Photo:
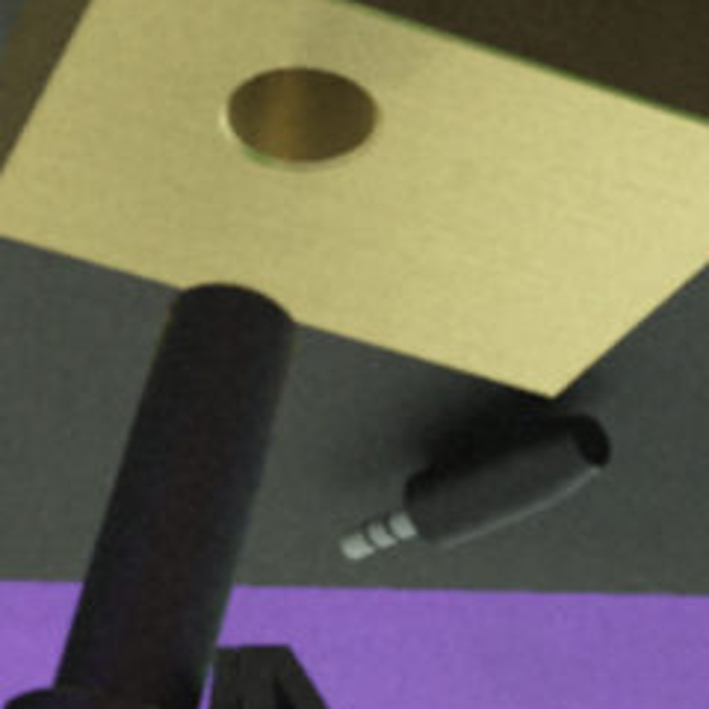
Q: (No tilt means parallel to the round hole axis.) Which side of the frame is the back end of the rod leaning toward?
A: Left

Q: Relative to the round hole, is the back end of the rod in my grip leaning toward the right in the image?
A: No

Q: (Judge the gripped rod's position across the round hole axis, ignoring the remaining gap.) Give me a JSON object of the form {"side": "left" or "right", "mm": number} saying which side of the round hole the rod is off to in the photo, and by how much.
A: {"side": "left", "mm": 3.4}

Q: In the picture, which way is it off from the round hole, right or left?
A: left
